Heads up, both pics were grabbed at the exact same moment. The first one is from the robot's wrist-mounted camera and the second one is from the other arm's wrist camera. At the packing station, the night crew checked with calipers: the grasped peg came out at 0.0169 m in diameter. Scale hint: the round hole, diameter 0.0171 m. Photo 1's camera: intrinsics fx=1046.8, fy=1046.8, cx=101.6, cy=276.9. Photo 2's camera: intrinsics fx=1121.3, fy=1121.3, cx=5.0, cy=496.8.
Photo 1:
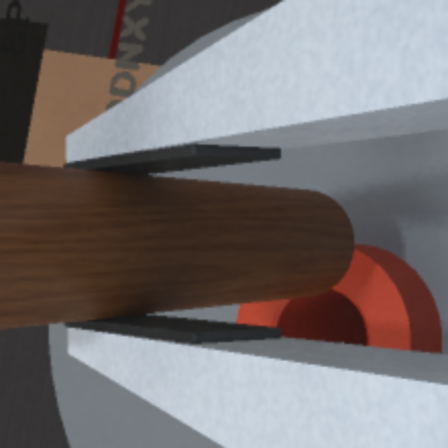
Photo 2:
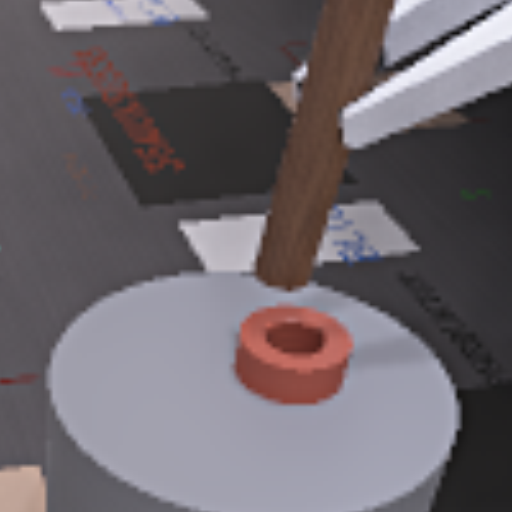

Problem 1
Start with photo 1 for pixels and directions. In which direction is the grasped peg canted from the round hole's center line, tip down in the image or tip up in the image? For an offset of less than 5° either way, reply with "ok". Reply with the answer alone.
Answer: ok
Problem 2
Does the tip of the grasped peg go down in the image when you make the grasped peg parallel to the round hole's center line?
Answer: Yes
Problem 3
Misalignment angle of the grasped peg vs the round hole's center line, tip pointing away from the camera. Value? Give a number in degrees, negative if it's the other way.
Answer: 4
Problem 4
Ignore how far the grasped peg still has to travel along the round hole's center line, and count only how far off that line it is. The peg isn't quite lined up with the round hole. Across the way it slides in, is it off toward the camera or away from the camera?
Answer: toward
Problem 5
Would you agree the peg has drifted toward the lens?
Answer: Yes
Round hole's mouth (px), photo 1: (317, 338)
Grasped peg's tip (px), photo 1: (303, 243)
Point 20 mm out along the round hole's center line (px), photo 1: (254, 342)
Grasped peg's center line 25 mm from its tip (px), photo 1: (226, 244)
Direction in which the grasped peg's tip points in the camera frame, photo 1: [0.58, -0.03, 0.81]
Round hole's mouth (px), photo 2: (295, 336)
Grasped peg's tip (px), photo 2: (281, 274)
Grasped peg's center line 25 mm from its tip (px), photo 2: (303, 198)
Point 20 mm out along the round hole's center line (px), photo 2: (307, 278)
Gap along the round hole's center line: 11.4 mm
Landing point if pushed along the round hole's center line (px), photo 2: (274, 307)
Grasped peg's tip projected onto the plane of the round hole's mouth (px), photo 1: (337, 246)
